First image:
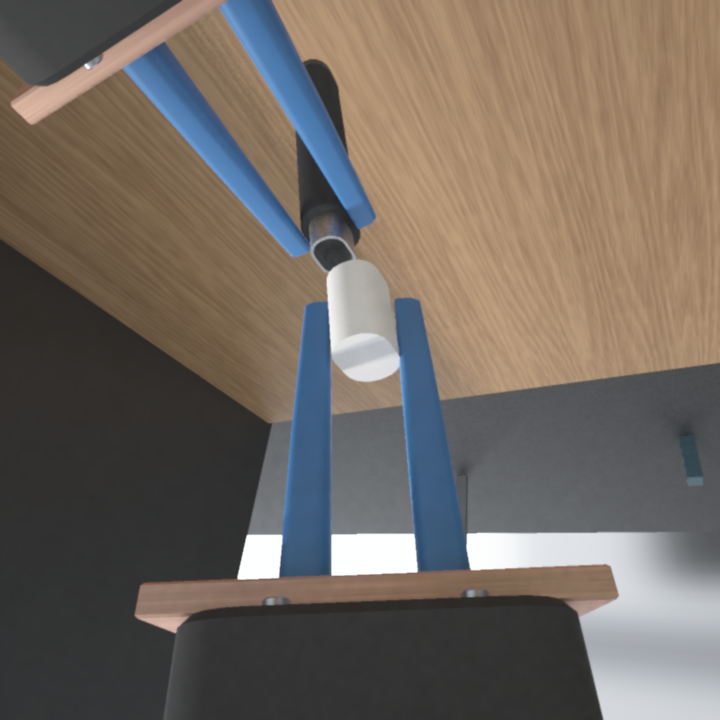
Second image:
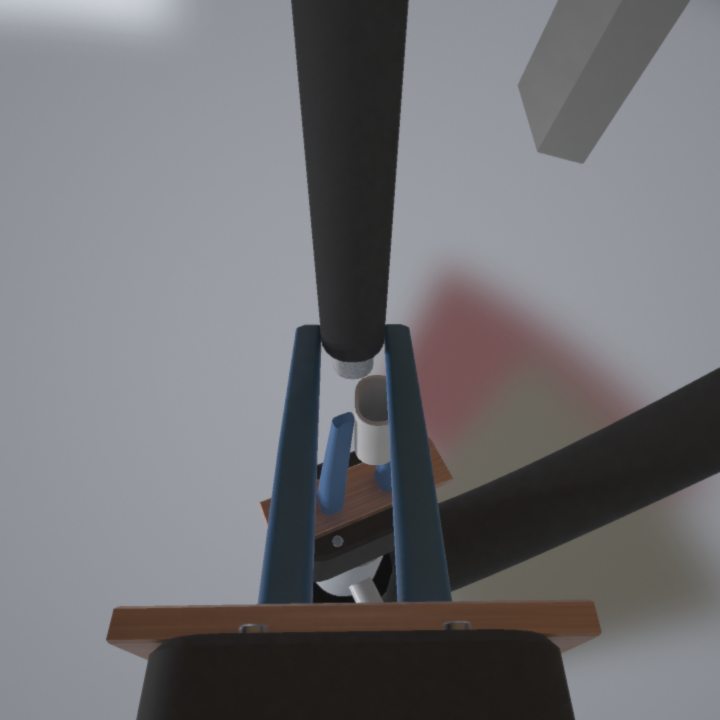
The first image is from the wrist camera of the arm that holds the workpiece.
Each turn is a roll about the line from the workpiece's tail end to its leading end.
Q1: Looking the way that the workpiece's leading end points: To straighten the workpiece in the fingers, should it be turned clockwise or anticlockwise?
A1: Clockwise
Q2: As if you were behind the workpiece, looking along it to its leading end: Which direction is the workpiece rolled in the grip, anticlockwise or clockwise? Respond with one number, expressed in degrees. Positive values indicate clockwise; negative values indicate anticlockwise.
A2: -24
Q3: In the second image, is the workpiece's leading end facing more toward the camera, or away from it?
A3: Toward
